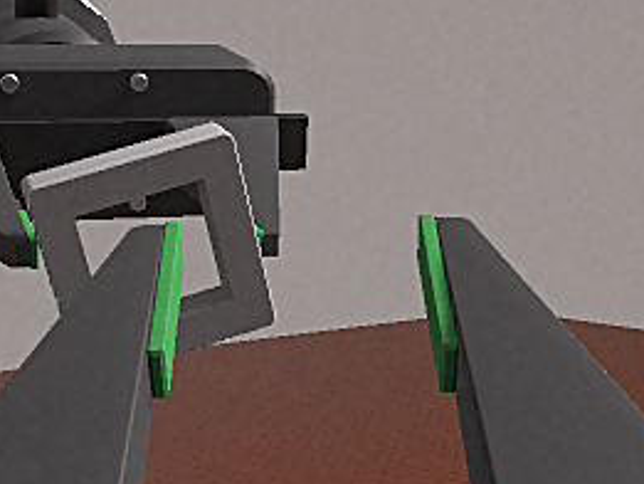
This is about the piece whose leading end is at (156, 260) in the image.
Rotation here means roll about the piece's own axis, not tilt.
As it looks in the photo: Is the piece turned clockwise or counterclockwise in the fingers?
counterclockwise
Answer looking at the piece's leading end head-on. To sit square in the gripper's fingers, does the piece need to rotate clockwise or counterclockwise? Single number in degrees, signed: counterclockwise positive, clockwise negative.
-15
